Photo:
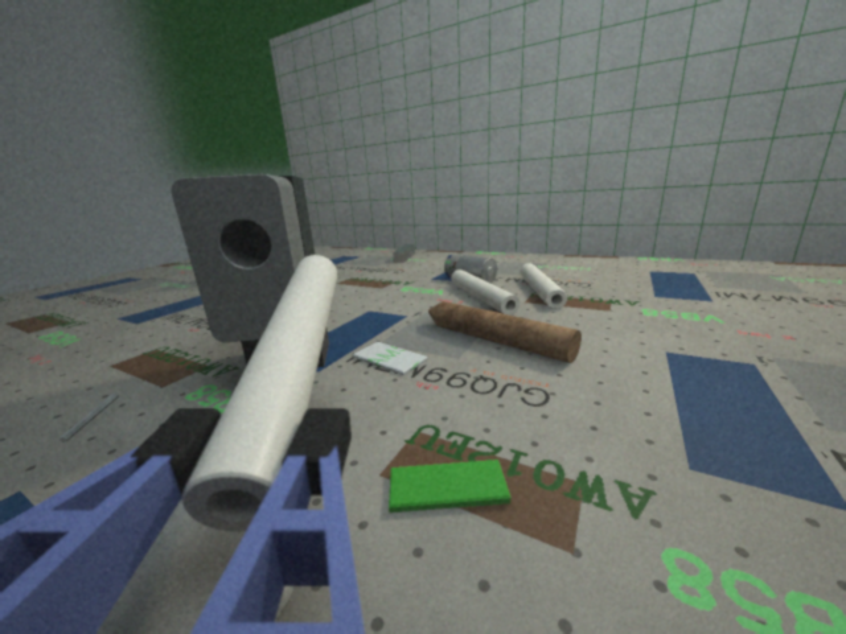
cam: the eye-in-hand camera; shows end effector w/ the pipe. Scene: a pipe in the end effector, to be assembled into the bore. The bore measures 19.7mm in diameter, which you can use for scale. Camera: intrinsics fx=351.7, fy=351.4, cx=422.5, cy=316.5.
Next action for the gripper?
Swing the pipe's tail end 3 deg right and 10 deg up in the image, pivoting on its tip. Shift the pipe 29 mm left and 11 mm up in the image. Then guide it straight in.
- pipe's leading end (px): [317, 273]
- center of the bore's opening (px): [245, 244]
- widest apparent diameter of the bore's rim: 53 px
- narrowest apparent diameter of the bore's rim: 46 px
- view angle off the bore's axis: 18 deg
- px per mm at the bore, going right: 2.6
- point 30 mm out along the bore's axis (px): [218, 256]
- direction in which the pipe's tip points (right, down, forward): [-0.12, -0.50, 0.86]
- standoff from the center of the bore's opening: 12 mm
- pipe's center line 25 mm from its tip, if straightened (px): [308, 289]
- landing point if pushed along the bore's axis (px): [320, 267]
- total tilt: 11 deg
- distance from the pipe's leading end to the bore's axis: 31 mm
